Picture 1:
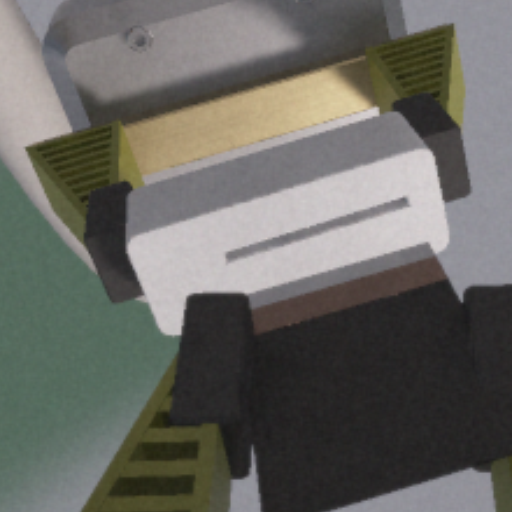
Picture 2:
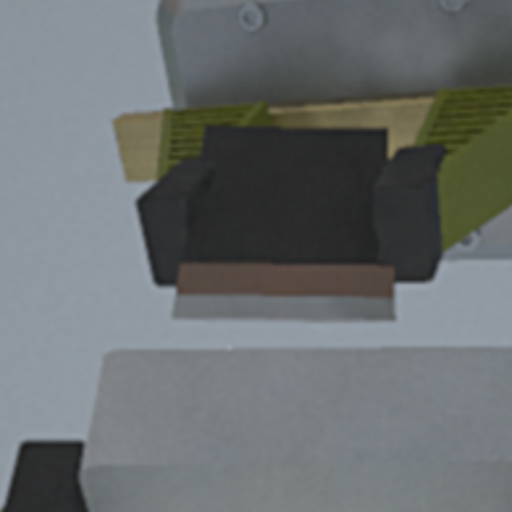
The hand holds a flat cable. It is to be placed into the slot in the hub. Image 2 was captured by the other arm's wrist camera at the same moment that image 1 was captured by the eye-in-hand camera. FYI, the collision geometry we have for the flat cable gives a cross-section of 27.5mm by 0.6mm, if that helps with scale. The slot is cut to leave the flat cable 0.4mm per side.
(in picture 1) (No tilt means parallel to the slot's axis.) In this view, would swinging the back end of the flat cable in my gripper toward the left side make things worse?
Yes
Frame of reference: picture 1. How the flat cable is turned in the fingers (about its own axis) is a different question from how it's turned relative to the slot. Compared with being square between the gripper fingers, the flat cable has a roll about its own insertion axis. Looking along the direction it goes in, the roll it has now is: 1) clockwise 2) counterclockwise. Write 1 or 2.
2
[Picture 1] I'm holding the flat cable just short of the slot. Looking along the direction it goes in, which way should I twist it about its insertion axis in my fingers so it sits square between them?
Clockwise
